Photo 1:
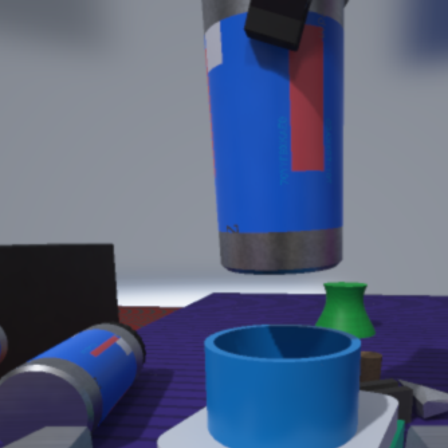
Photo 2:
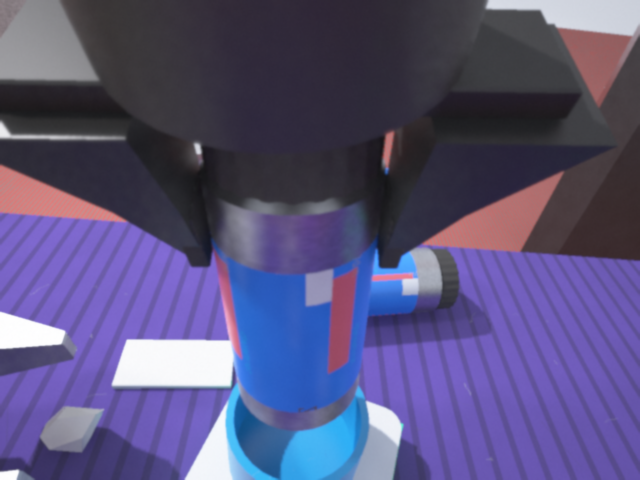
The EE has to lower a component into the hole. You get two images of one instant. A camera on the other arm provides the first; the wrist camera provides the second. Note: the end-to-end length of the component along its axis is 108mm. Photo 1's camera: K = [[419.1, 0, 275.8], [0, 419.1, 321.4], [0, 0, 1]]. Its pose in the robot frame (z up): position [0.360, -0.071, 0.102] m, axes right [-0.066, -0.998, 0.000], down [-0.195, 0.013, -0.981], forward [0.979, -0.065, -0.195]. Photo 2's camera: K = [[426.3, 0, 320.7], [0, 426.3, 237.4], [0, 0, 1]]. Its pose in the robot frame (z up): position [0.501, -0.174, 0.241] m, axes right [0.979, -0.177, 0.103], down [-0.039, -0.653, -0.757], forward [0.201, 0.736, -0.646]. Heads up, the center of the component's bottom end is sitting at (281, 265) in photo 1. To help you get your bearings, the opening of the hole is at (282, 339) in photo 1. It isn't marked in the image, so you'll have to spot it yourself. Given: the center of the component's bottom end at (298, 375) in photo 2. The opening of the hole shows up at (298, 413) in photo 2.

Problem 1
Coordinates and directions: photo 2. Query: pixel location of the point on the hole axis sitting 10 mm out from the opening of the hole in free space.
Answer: (300, 401)

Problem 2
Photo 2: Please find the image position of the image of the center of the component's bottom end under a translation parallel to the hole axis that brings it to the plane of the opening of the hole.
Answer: (294, 412)

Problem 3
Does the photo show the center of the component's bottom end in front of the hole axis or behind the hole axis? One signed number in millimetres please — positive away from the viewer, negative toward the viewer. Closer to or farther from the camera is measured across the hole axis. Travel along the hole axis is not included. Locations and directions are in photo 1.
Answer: -1.8

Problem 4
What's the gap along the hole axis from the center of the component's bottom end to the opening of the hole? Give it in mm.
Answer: 30.0 mm

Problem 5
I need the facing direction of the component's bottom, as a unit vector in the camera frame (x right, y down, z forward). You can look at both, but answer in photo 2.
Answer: [-0.02, 0.78, 0.63]

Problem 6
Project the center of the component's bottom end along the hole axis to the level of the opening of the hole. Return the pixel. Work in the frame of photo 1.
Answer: (281, 340)

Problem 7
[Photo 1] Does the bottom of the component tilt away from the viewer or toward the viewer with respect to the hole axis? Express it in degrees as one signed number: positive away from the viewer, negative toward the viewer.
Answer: 5

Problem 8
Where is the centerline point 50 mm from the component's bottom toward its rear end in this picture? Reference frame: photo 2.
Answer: (296, 284)

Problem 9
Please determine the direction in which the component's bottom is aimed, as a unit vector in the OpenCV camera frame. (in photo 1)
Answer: [0.04, 0.96, 0.27]

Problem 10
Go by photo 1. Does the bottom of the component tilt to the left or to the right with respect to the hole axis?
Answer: Right

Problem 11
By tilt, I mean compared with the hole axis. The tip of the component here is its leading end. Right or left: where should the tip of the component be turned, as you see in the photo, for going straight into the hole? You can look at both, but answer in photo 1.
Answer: left
